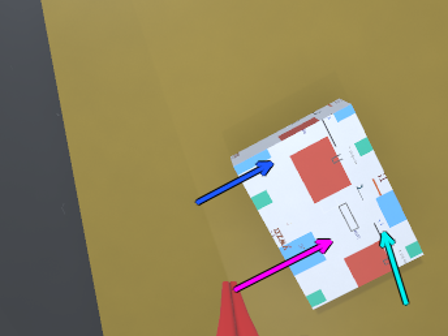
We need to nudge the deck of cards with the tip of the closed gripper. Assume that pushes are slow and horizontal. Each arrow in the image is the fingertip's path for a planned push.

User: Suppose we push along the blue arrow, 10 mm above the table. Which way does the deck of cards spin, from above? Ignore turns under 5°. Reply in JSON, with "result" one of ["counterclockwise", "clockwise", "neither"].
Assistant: {"result": "clockwise"}

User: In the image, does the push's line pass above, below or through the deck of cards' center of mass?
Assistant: Above it

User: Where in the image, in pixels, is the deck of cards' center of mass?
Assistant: [326, 205]

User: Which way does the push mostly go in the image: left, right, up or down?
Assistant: right

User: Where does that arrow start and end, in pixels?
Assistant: From [197, 202] to [270, 163]
